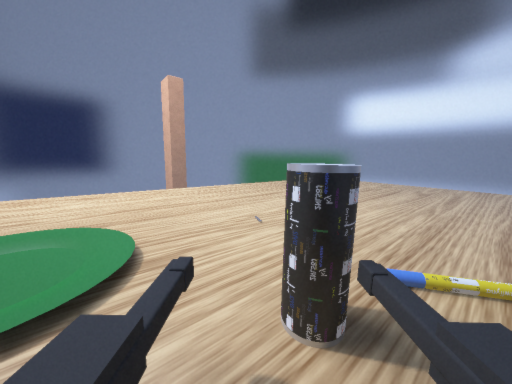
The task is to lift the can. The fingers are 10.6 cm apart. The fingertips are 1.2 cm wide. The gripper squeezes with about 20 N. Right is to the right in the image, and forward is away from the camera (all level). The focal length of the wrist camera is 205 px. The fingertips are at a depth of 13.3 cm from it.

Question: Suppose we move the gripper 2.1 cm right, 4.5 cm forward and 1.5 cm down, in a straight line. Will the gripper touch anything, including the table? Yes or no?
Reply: No

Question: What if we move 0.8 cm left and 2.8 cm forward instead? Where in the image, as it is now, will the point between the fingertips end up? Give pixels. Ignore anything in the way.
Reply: (262, 249)

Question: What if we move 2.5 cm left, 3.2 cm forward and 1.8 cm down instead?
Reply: (240, 268)

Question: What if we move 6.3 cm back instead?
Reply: (293, 364)

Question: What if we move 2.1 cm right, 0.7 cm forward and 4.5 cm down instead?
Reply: (301, 322)

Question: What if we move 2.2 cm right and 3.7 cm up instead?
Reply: (313, 213)

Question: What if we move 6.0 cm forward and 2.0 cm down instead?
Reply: (269, 255)

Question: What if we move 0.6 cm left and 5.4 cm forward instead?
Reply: (263, 237)

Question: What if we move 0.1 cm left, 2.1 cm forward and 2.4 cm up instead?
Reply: (273, 222)
